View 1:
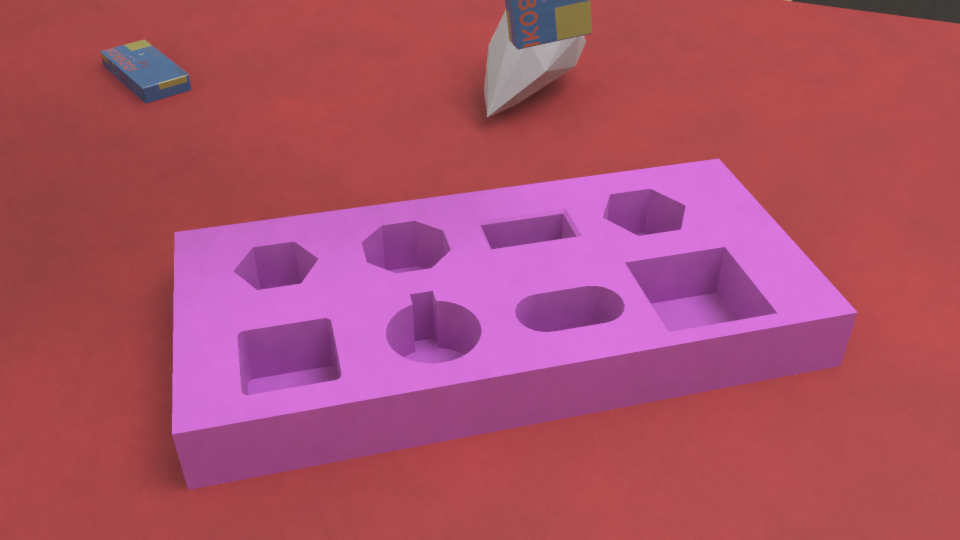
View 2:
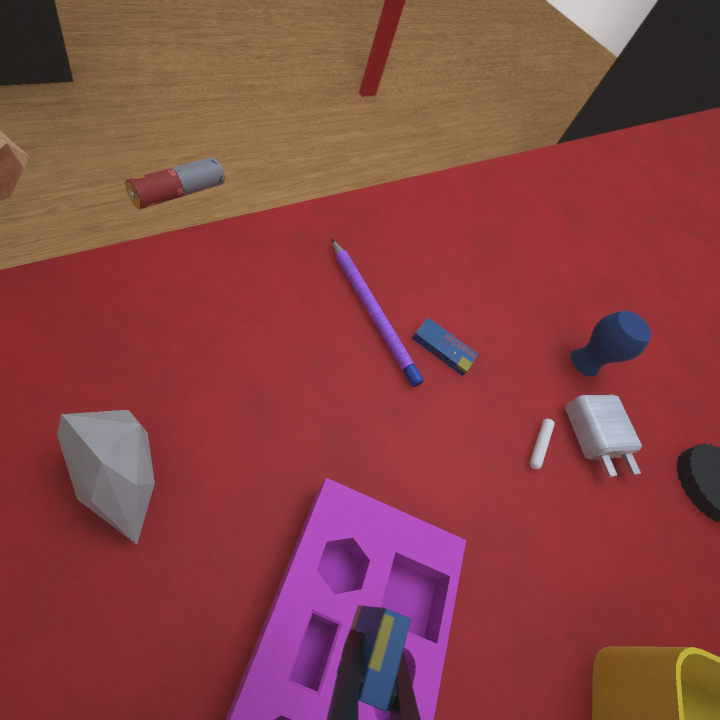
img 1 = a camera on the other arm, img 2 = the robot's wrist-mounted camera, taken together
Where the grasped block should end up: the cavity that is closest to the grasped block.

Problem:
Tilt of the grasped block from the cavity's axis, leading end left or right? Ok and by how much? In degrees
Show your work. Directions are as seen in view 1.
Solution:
Leading end at [550, 37]
10 mm back along its center line: [547, 1]
If it were straight, that would be at [552, 1]
The difference has a component of 5.2 px left
At about 3.81 px/mm, that's 5.2 / 3.81 = 1.4 mm
Its back end leans asin(1.4 / 10) = 8° that way, so its leading end points right
Answer: 8 deg right
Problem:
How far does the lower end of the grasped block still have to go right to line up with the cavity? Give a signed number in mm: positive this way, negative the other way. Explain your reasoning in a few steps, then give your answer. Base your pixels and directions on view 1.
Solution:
Leading end at [550, 37], cavity at [528, 228]
Gap along the axis ≈ 62.0 mm
Pushed straight in, it lands at [541, 227]
Its miss has a component of 12.8 px right
Scale that way ≈ 3.23 px/mm
Offset = 12.8 / 3.23 = 4.0 mm
Answer: -4.0
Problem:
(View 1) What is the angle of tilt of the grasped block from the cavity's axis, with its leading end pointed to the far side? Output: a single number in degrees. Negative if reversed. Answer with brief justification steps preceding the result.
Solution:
Leading end at [550, 37]
10 mm back along its center line: [547, 1]
If it were straight, that would be at [552, 1]
The difference has a component of 0.8 px to the far side
At about 1.42 px/mm, that's 0.8 / 1.42 = 0.6 mm
Its back end leans asin(0.6 / 10) = 3° that way, so its leading end points to the near side
Answer: -3
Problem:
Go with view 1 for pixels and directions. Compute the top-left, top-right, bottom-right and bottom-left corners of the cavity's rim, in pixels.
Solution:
[480, 222], [563, 210], [577, 234], [491, 247]
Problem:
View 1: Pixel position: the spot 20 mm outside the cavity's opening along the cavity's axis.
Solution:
[530, 172]
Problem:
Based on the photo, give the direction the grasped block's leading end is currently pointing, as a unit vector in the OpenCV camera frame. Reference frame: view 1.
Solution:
[0.13, 0.82, 0.55]
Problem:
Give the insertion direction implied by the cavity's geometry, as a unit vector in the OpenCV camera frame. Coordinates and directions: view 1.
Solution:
[0.00, 0.79, 0.61]
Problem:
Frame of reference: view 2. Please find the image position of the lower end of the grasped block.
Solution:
[357, 641]
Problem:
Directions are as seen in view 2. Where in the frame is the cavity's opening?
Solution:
[315, 650]
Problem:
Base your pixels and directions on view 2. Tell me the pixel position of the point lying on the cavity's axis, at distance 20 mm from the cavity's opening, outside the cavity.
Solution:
[325, 651]
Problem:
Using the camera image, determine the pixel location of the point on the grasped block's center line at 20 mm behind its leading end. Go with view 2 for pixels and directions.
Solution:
[367, 647]
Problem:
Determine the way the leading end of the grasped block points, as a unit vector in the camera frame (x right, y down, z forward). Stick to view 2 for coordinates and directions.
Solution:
[-0.16, 0.46, 0.87]
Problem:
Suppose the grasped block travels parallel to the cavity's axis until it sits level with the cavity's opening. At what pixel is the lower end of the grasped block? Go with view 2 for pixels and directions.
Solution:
[320, 641]
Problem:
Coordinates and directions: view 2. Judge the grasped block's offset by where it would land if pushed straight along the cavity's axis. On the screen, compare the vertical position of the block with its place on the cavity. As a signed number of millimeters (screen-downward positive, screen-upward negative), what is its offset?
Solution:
-3.5 mm
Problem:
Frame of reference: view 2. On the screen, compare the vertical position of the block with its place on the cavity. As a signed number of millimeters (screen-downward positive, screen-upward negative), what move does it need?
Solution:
+3.5 mm
